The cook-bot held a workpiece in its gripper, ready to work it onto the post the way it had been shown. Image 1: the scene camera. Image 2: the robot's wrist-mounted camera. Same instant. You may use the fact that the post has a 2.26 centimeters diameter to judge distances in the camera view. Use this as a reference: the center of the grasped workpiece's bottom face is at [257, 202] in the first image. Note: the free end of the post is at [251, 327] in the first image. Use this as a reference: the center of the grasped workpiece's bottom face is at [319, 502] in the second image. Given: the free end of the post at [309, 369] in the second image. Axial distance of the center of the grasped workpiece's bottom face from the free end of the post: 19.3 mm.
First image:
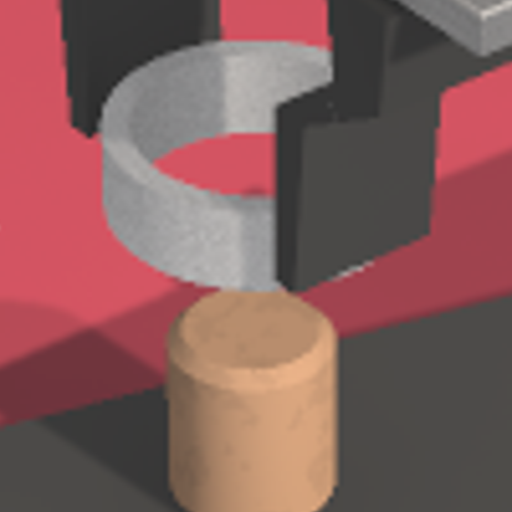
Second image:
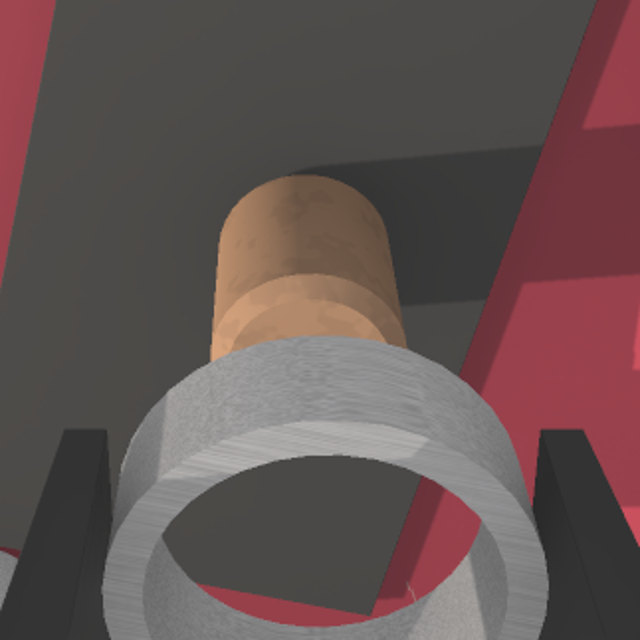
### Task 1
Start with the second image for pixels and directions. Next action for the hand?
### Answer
It's lined up and straight, so guide it straight on.
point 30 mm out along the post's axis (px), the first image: [249, 140]
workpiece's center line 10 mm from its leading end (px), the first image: [257, 138]
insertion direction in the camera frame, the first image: [-0.07, 0.76, 0.65]
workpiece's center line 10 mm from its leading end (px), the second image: [324, 581]
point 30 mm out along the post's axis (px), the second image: [319, 574]
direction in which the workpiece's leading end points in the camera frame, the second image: [0.00, -0.37, 0.93]
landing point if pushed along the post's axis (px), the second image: [313, 380]
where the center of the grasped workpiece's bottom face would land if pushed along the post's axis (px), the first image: [258, 322]
